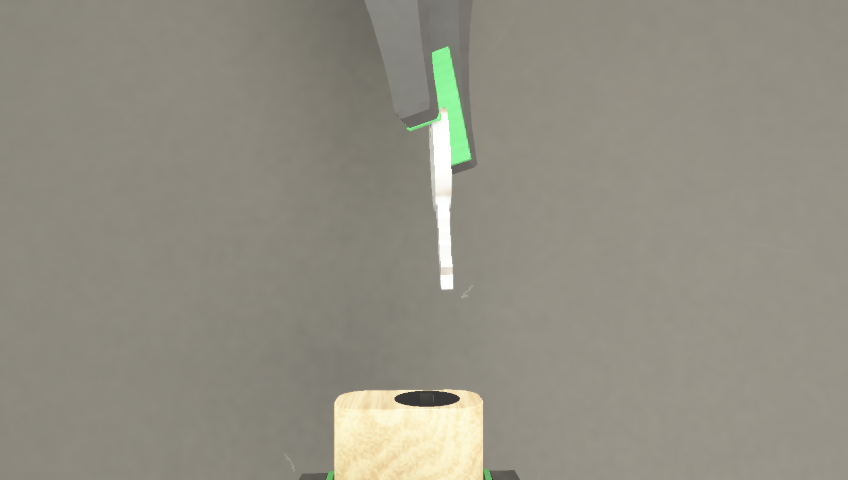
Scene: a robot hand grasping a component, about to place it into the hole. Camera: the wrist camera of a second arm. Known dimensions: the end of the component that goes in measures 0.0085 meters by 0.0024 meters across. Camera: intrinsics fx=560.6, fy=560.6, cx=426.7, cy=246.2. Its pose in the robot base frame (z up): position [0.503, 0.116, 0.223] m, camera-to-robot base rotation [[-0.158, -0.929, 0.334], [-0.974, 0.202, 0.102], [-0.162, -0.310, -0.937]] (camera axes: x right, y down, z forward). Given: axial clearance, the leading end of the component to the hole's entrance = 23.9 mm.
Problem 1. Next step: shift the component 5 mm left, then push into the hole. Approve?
Not yet. Tilt the component's tail end 3 degrees right and 7 degrees to the near side, pivoting on its leading end. Then make that move, and guide it straight in.
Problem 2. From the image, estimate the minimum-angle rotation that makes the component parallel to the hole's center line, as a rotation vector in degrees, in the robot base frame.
[0, -7, -4]
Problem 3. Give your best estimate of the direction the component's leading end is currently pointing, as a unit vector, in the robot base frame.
[-0.98, 0.13, -0.17]
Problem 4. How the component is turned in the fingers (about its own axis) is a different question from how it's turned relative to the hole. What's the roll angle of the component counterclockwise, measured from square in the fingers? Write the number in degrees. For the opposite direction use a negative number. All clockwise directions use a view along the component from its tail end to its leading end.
23
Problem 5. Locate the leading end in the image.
[447, 289]
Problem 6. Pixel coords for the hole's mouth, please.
[427, 398]
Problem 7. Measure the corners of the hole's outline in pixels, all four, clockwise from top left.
[419, 393], [432, 393], [434, 403], [420, 403]
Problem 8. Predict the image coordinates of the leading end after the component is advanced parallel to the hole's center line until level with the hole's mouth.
[447, 398]
